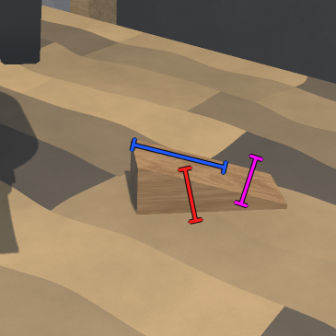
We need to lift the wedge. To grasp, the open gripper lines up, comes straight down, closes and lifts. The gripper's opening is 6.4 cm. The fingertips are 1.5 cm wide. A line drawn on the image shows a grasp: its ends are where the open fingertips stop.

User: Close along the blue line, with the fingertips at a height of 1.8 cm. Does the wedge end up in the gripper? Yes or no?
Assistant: No
